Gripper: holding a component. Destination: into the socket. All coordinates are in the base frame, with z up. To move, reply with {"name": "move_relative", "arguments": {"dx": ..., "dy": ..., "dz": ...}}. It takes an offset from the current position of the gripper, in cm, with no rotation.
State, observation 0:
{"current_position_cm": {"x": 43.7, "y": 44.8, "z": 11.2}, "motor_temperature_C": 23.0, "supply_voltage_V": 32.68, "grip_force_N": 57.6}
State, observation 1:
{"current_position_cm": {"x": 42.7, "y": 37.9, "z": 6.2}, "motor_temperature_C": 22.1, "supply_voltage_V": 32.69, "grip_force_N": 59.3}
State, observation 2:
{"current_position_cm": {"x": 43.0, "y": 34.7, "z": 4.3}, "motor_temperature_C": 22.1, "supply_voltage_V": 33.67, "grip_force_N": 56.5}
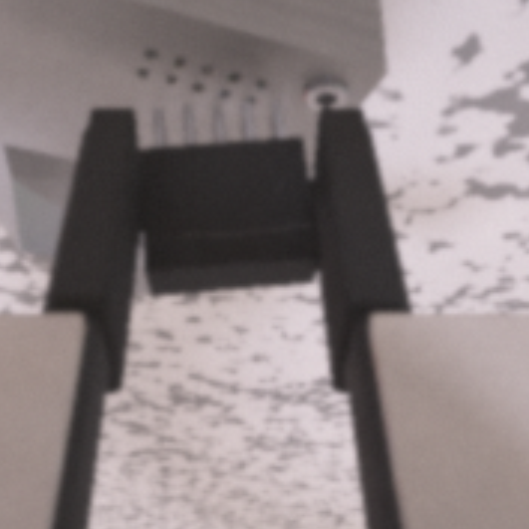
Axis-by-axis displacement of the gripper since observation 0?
{"x": -0.7, "y": -10.1, "z": -6.9}
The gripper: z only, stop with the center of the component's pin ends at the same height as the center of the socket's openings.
{"name": "move_relative", "arguments": {"dx": 0.0, "dy": 0.0, "dz": -0.4}}
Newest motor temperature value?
22.1 C
